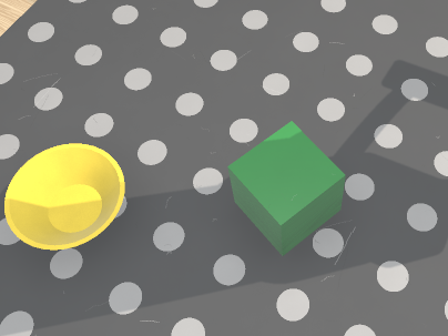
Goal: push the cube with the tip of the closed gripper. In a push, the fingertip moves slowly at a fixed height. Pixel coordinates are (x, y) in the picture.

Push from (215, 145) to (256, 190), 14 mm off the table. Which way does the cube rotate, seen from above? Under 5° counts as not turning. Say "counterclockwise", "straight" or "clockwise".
counterclockwise
